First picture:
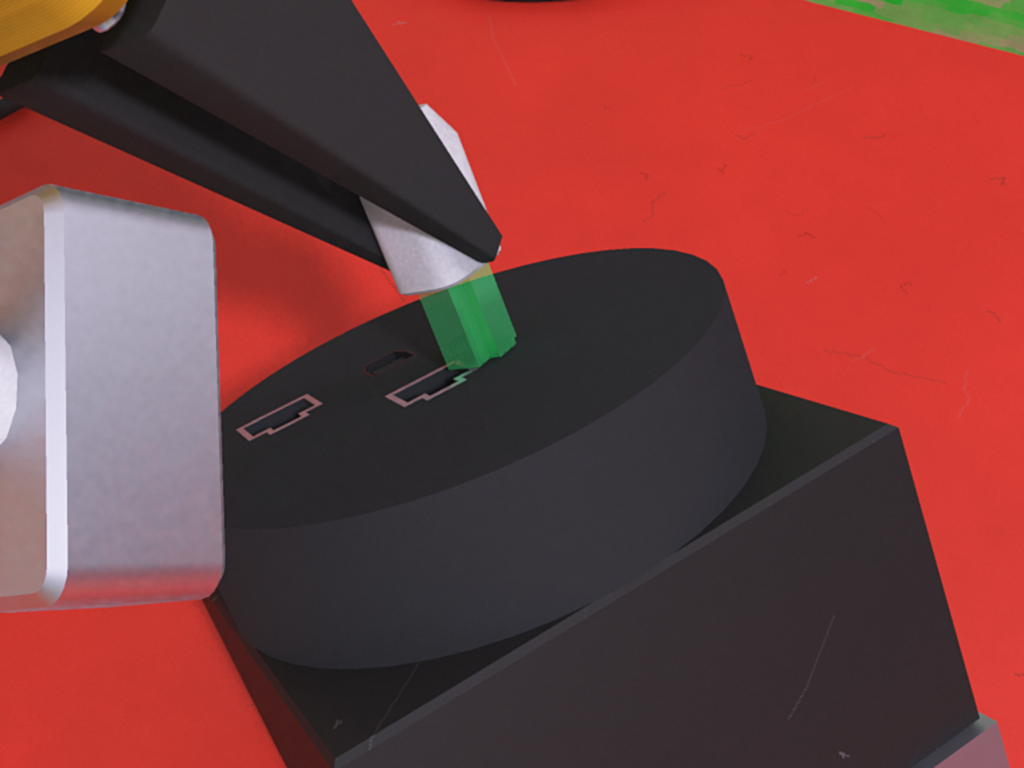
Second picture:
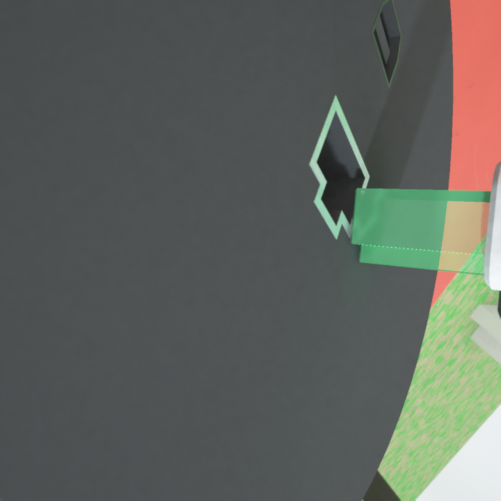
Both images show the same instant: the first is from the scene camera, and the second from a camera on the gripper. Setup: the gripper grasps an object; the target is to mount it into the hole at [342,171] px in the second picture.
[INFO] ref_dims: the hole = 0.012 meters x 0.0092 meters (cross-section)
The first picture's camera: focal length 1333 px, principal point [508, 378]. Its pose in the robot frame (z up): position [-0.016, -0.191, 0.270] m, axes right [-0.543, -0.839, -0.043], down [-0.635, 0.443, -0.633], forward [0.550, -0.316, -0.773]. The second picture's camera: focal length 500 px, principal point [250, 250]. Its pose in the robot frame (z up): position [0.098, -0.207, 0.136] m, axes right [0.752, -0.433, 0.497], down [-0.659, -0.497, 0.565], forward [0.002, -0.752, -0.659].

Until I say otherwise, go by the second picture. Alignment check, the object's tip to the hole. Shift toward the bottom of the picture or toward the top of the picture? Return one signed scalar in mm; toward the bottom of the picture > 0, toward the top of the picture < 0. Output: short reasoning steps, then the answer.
Tip at [368, 219], hole at [342, 171]
Gap along the axis ≈ 0.2 mm
Pushed straight in, it lands at [367, 219]
Its miss has a component of 47.3 px toward the bottom of the picture
Scale that way ≈ 8.33 px/mm
Offset = 47.3 / 8.33 = 5.7 mm
Answer: -5.7

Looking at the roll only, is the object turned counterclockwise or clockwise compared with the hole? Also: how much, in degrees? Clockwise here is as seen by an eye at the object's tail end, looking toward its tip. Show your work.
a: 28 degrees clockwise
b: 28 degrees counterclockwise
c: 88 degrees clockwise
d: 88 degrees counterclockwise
Across its tip, its midline runs from [365, 253] to [372, 185]
Matched to the hole, that would run from [360, 249] to [377, 191]
So it's rolled about 28° counterclockwise
Answer: b

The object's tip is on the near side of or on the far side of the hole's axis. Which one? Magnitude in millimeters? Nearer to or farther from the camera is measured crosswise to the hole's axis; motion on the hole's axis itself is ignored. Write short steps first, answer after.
The second picture: tip at [368, 219], hole at [342, 171]
The first picture: tip at [483, 353], hole at [431, 382]
Let g be the gap along the axis, d the offset away from the second picture's camera, and s the offset downward in the second picture
s ≈ 5.7 mm
In the second picture it looks 3.5 mm out along the axis: 0.92 g + 0.39 d - 0.02 s = 3.5
In the first picture it looks 10.0 mm across the axis (right is positive): 0.64 d + 0.77 s = 10.0
Solving: g = 0.2 mm, d = 8.8 mm
Answer: Far side, 8.8 mm
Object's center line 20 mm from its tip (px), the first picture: [440, 245]
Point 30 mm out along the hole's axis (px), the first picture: [363, 216]
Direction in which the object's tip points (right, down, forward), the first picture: [0.35, 0.88, 0.32]
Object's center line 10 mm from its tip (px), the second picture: [450, 224]
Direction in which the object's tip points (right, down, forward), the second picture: [-0.84, -0.09, 0.54]
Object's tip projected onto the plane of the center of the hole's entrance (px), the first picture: [483, 354]

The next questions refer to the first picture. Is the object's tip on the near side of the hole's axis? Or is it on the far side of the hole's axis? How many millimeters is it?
Far side, 3.4 mm
